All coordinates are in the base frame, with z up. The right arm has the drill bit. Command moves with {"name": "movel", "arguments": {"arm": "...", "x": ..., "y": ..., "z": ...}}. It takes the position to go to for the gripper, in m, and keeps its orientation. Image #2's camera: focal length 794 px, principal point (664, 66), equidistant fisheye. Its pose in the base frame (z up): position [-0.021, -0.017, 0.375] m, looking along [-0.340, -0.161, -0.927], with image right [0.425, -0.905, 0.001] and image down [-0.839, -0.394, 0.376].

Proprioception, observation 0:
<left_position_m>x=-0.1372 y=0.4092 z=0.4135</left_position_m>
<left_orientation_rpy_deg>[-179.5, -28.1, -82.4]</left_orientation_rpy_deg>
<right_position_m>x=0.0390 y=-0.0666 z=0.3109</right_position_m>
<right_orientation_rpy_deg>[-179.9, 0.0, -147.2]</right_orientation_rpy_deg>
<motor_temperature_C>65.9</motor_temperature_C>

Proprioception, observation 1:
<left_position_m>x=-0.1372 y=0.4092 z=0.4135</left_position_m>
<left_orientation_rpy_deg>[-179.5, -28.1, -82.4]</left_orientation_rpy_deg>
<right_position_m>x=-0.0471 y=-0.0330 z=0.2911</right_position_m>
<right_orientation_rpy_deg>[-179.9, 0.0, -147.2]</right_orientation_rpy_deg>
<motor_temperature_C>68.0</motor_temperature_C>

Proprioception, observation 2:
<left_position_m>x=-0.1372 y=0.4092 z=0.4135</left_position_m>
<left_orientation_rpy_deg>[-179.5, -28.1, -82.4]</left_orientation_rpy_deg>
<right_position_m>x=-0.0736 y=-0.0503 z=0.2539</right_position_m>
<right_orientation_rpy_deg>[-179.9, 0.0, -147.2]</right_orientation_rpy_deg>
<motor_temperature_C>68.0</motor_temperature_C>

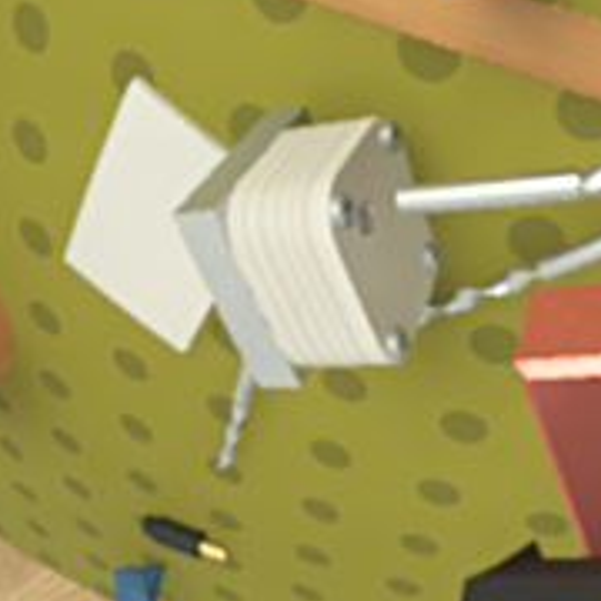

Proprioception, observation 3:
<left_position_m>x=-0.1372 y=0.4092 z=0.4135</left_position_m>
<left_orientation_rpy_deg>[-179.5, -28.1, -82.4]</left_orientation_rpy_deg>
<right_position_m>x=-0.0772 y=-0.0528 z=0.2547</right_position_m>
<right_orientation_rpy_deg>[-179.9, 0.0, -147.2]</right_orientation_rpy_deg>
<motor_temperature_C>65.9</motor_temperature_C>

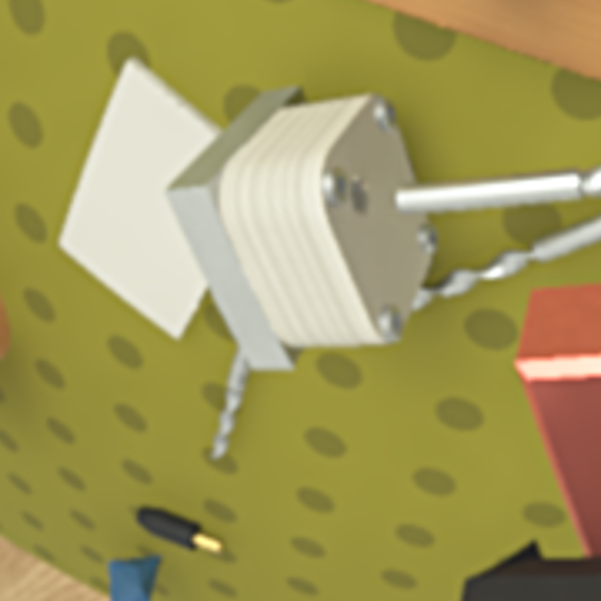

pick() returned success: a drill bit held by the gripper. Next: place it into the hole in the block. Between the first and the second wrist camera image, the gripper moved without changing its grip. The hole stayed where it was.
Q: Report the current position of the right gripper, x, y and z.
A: x=-0.0772 y=-0.0528 z=0.2547
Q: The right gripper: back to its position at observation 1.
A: {"name": "movel", "arguments": {"arm": "right", "x": -0.0471, "y": -0.0330, "z": 0.2911}}
